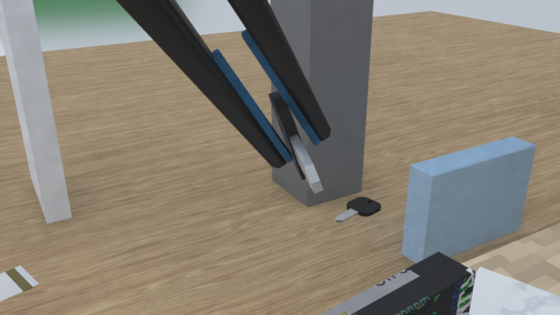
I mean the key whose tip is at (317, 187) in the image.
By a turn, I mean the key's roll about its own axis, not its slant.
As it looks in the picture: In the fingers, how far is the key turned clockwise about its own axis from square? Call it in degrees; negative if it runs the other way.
13
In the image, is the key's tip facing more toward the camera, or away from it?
Toward
